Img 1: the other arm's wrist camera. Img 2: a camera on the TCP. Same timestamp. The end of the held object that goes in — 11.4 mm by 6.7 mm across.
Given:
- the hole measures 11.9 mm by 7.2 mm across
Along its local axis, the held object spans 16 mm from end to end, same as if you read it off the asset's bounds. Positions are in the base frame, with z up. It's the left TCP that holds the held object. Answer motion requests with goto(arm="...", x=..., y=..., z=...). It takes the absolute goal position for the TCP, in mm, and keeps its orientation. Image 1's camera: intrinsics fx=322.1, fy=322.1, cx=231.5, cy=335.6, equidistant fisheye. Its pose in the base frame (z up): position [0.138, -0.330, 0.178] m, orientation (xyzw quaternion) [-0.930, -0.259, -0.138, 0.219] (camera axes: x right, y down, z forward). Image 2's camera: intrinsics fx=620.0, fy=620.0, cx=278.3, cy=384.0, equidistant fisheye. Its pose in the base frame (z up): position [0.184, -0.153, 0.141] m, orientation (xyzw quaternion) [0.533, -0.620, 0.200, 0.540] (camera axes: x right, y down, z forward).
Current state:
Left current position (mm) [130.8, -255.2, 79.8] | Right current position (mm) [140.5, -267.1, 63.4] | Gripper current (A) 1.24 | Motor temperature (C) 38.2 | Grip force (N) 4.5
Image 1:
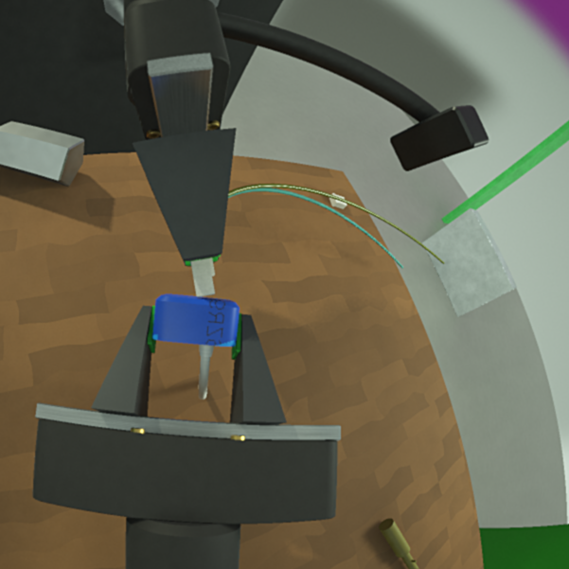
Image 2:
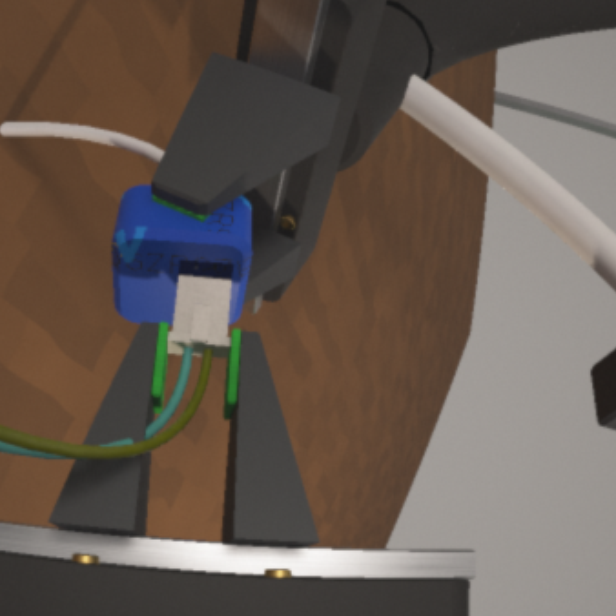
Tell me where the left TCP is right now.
[130.8, -255.2, 79.8]
